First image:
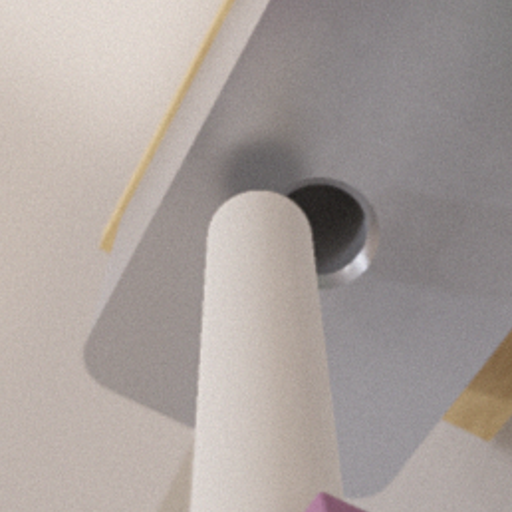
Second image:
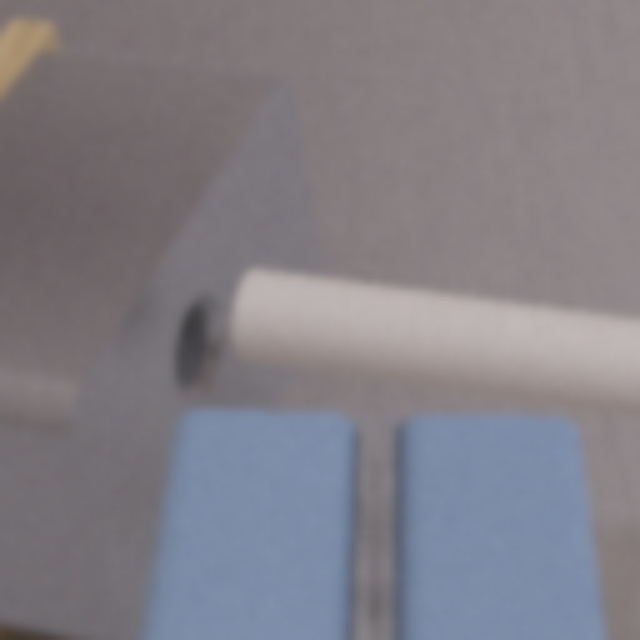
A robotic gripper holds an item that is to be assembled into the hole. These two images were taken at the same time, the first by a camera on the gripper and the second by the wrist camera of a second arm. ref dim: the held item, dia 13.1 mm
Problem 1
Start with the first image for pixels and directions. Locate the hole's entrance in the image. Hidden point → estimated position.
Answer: (318, 235)
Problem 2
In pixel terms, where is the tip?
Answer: (259, 240)
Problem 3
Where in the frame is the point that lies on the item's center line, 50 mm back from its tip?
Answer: (266, 470)
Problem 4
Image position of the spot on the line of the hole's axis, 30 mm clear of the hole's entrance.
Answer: (324, 350)
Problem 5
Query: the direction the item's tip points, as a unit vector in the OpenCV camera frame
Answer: [-0.03, -0.56, 0.83]
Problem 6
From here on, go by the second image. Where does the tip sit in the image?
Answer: (249, 315)
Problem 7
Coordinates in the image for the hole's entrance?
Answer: (199, 348)
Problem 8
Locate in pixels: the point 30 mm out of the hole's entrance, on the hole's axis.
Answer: (389, 379)
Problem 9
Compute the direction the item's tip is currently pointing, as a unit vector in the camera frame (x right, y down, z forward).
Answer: [-0.95, -0.14, 0.27]
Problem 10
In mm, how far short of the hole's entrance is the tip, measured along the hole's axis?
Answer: 9.6 mm
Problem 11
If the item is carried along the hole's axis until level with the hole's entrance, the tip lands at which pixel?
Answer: (188, 305)
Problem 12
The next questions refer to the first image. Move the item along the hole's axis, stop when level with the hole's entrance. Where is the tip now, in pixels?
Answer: (261, 208)
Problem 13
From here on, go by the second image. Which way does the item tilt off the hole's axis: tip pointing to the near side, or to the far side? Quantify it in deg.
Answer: near side, 2°
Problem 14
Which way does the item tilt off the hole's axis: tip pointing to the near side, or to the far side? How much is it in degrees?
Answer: near side, 2°
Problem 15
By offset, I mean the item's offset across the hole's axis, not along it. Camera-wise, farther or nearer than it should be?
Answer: Nearer
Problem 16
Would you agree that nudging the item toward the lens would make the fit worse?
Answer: Yes
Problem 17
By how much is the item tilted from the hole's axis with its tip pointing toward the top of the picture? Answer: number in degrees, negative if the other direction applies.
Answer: -1
